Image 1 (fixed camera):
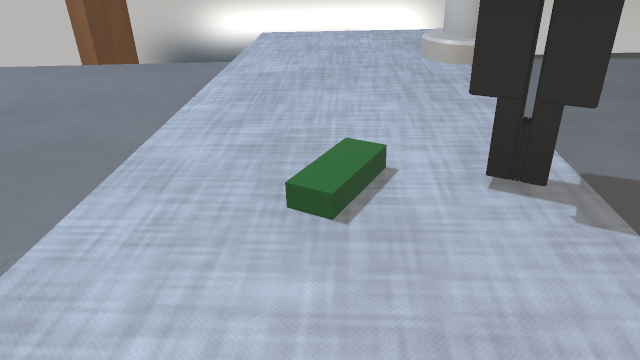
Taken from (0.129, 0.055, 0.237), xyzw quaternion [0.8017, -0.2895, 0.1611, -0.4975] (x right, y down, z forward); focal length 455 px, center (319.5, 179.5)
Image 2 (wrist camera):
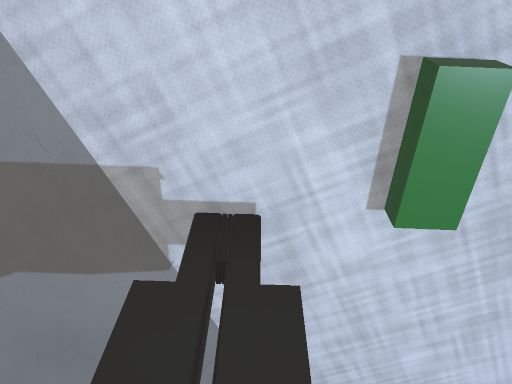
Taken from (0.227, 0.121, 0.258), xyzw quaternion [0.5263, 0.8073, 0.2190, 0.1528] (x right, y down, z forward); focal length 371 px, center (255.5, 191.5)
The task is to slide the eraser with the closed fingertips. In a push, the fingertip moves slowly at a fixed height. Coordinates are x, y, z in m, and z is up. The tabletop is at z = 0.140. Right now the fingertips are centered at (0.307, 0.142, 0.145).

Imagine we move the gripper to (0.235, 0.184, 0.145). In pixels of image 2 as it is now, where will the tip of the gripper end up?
(441, 96)

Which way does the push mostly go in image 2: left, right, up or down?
right

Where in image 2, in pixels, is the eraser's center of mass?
(441, 150)

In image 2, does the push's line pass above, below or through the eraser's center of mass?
Above it

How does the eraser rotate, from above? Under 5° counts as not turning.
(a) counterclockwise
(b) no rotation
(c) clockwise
c

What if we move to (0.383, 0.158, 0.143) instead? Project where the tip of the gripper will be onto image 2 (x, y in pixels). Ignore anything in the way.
(202, 348)

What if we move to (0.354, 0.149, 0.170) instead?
(195, 359)
